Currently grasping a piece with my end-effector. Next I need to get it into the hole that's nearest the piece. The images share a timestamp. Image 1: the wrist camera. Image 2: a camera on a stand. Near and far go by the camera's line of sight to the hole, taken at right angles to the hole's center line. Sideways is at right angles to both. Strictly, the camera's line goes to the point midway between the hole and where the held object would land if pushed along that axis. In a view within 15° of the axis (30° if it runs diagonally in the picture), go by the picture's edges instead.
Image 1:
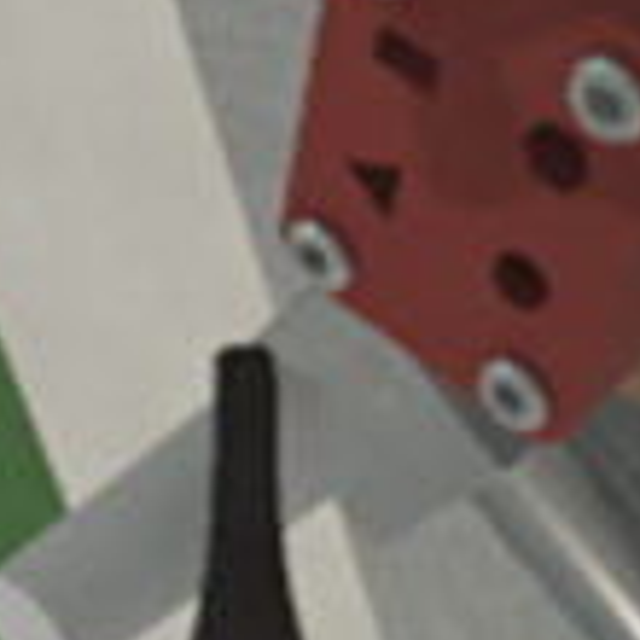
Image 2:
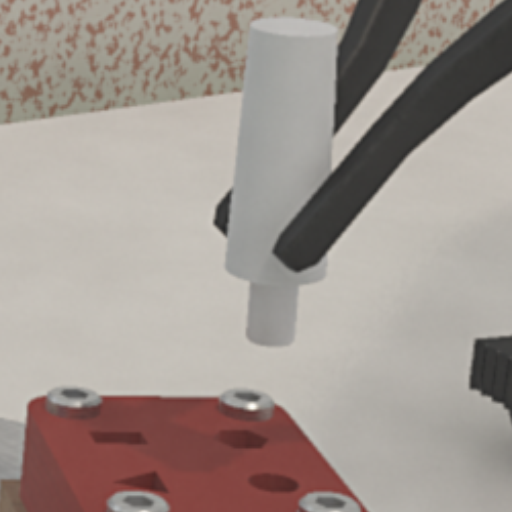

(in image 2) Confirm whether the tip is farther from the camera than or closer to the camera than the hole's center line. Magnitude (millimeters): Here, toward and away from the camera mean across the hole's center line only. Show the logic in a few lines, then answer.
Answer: Image 2: tip at (270,339), hole at (273,483)
Image 1: tip at (372,370), hole at (519,281)
Let g be the gap along the axis, d the offset away from image 2's camera, and s the offset to the right in image 2
s ≈ -2.2 mm
In image 2 it looks 16.0 mm out along the axis: 0.93 g + 0.36 d = 16.0
In image 1 it looks 13.1 mm out along the axis: 0.76 g - 0.64 d - 0.04 s = 13.1
Solving: g = 17.2 mm, d = 0.1 mm
So: 0.1 mm farther
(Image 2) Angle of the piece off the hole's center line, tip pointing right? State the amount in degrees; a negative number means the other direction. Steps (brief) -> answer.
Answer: Tip at (270,339)
30 mm back along its center line: (289,82)
If it were straight, that would be at (298,82)
The difference has a component of 9.1 px left
At about 9.09 px/mm, that's 9.1 / 9.09 = 1.0 mm
Its tail end leans asin(1.0 / 30) = 2° that way, so its tip points right
So: +2
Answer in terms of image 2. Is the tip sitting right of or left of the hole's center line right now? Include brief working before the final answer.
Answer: Tip at (270,339), hole at (273,483)
Gap along the axis ≈ 17.1 mm
Pushed straight in, it lands at (254,480)
Its miss has a component of 19.3 px left
Scale that way ≈ 8.74 px/mm
Offset = 19.3 / 8.74 = 2.2 mm
So: Left
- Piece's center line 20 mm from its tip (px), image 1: (191,509)
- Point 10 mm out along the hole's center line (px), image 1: (446,344)
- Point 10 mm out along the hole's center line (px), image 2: (282,401)
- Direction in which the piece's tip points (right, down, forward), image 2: [-0.05, 0.96, 0.26]
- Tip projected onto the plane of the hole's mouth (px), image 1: (501,261)
